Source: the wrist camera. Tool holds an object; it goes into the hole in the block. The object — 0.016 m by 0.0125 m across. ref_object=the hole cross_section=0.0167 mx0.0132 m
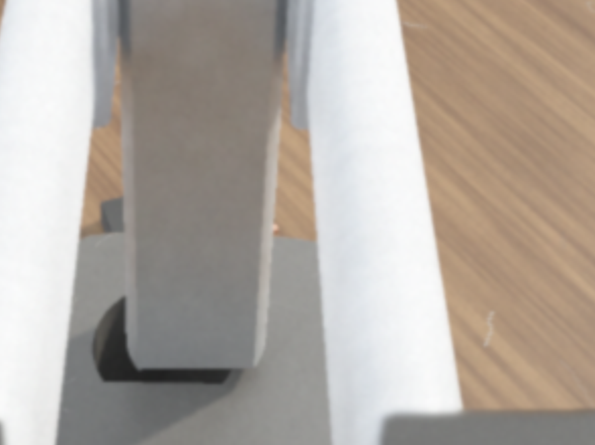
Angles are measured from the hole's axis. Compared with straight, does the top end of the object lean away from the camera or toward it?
away
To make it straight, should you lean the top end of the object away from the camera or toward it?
toward
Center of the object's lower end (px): [196, 334]
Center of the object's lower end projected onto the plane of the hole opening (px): [195, 343]
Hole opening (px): [165, 345]
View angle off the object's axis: 37°
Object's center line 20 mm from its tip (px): [199, 216]
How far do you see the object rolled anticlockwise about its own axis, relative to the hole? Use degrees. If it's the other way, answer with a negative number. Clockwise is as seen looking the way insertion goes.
0
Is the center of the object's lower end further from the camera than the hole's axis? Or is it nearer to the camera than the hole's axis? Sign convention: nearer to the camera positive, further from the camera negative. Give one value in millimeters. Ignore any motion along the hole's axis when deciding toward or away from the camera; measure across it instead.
-0.4
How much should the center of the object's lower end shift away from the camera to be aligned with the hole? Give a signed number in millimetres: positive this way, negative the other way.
-0.4
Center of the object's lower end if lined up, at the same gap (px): [165, 335]
